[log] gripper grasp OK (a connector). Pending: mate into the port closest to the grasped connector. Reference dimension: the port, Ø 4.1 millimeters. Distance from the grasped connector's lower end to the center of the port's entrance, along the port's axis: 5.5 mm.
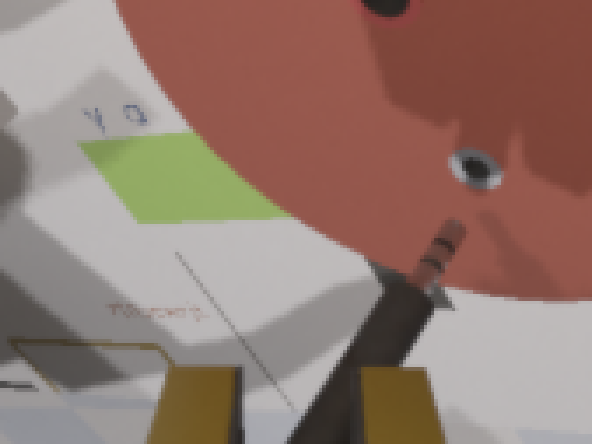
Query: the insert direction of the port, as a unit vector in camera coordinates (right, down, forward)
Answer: [0.40, -0.76, 0.52]
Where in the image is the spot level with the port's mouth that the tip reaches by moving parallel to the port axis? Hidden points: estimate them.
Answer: [471, 197]
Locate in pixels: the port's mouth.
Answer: [476, 169]
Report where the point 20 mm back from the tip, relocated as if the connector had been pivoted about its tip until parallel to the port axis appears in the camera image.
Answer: [402, 338]
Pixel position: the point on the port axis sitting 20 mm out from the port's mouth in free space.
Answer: [421, 279]
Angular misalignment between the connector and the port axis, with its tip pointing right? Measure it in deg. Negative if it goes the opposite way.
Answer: 5
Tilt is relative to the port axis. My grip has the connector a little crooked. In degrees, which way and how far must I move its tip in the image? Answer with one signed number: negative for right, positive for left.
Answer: 5°
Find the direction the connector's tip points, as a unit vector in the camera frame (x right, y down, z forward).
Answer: [0.48, -0.72, 0.50]
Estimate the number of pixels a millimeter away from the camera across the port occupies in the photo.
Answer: 4.9
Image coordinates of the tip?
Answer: [457, 225]
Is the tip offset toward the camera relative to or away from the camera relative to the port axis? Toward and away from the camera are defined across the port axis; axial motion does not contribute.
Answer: Away
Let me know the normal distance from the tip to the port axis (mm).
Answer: 6
